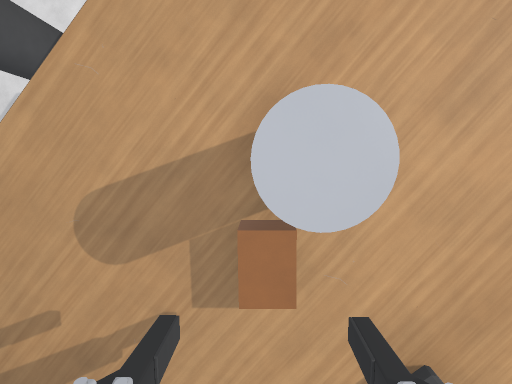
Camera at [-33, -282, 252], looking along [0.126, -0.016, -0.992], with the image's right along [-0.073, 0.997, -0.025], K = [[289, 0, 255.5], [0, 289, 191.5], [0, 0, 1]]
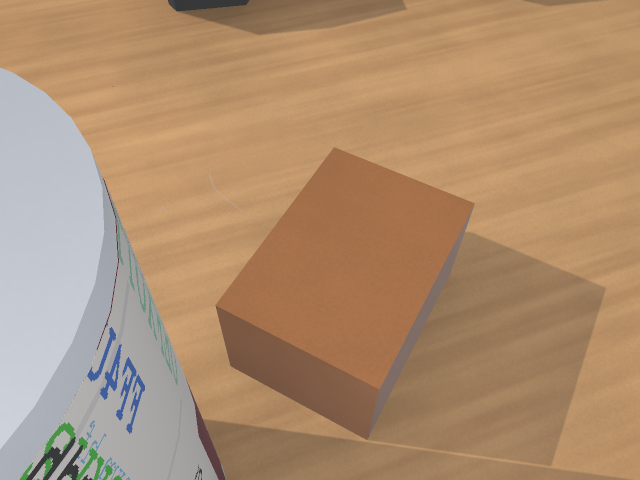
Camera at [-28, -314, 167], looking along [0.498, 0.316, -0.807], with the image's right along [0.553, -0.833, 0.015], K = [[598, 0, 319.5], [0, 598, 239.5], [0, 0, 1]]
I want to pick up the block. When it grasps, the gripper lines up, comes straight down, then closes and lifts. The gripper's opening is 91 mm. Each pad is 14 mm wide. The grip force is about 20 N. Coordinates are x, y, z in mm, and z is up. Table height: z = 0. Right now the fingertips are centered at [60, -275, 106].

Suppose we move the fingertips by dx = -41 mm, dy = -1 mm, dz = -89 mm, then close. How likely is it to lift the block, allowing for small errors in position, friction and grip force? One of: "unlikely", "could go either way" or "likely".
could go either way

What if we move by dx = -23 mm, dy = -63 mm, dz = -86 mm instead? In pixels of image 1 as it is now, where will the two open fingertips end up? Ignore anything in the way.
[136, 234] and [245, 234]

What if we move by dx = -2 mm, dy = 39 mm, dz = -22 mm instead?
[253, 307] and [402, 308]
